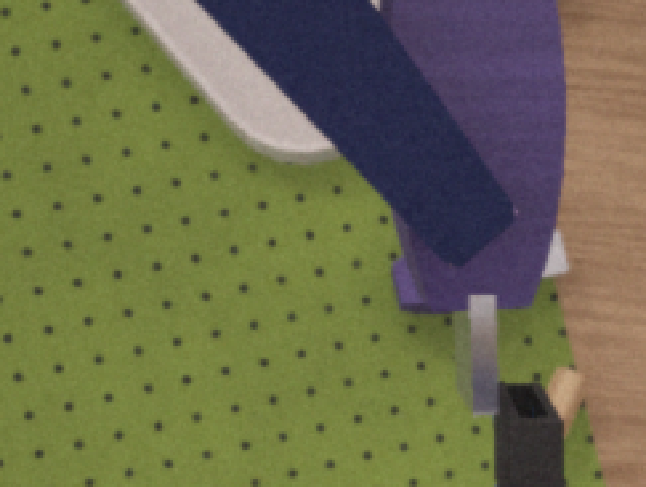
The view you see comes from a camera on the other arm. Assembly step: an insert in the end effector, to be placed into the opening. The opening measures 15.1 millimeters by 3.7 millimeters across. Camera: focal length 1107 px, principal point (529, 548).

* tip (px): (477, 402)
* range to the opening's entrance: 15.1 cm
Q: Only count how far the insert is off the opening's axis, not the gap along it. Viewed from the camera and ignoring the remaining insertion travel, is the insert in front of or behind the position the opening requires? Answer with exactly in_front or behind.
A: in_front
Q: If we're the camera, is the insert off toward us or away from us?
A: toward us
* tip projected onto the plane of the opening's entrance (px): (477, 407)
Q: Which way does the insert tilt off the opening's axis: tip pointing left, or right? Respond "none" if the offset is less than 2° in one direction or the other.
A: none
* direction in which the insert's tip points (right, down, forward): [0.02, 0.93, 0.36]
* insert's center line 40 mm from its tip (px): (464, 73)
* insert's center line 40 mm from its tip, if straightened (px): (466, 73)
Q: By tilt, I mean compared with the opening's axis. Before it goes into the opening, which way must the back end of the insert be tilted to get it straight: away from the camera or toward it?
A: The back end must be tilted 3° toward the camera.
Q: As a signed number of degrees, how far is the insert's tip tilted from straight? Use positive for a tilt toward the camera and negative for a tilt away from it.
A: +3°
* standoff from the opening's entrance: 0.7 mm
